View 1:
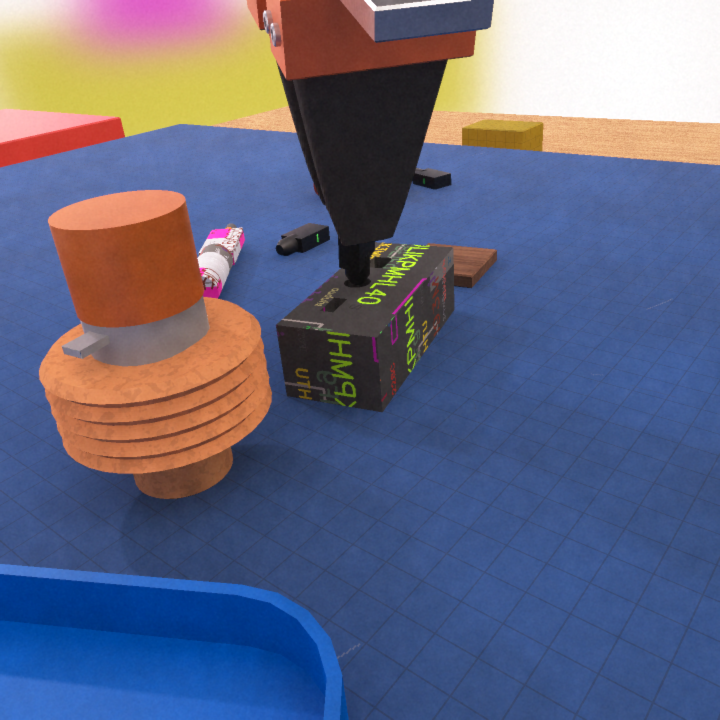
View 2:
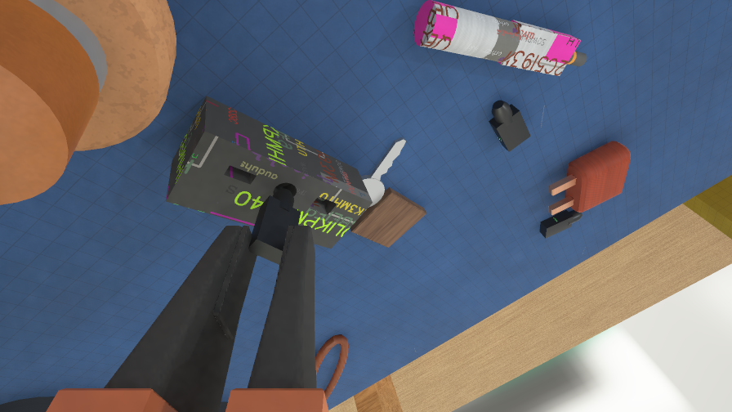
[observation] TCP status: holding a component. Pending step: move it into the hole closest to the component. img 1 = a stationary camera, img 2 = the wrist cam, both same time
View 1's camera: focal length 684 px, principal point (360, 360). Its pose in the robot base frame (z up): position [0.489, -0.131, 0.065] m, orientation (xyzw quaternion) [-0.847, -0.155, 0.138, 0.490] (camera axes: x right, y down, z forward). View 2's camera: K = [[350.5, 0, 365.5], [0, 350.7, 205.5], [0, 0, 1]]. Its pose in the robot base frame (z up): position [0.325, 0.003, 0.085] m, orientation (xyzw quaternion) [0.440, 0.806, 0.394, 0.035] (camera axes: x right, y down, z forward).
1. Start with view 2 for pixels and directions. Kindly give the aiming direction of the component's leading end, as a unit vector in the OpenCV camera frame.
[0.00, -0.69, 0.72]
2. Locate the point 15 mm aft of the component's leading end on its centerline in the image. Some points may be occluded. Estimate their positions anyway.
(277, 221)
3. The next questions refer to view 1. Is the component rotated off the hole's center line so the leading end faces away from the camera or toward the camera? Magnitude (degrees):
17° away
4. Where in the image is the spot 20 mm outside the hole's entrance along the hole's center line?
(352, 224)
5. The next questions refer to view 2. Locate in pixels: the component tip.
(284, 193)
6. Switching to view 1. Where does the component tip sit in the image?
(357, 280)
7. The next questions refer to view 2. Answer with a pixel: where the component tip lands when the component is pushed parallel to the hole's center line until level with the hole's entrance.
(284, 192)
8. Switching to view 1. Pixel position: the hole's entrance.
(357, 282)
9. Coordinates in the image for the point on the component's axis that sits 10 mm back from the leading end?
(357, 255)
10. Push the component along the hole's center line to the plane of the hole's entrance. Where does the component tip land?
(357, 282)
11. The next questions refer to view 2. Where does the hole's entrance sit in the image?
(285, 191)
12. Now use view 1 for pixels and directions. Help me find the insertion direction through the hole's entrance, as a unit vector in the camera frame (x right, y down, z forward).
[0.08, 0.87, 0.48]
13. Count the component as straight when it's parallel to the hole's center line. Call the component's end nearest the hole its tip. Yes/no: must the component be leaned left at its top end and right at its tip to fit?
yes
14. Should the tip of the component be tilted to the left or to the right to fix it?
The tip should be tilted to the right.
